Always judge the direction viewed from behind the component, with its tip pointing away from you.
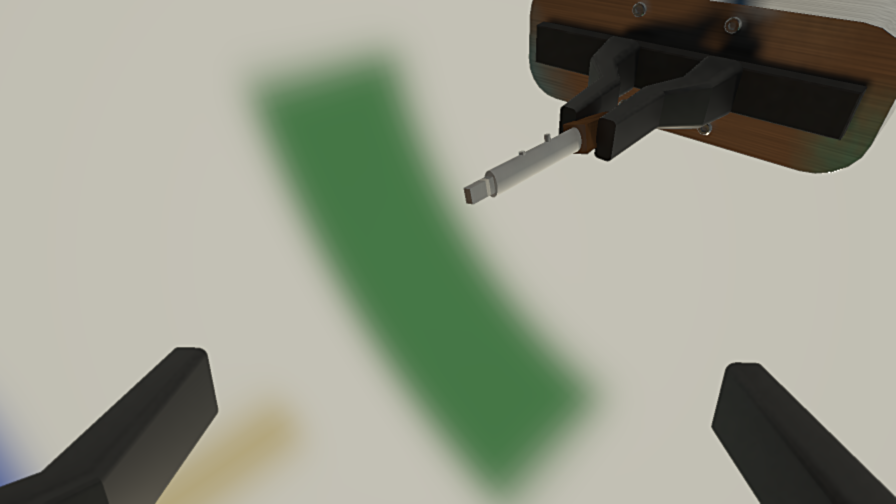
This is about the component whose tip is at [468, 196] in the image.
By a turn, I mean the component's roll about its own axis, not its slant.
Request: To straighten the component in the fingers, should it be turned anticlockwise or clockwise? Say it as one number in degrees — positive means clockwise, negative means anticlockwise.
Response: -16
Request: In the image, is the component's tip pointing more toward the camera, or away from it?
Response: toward
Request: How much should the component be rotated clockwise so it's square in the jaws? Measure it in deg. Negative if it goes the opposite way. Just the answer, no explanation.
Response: -16
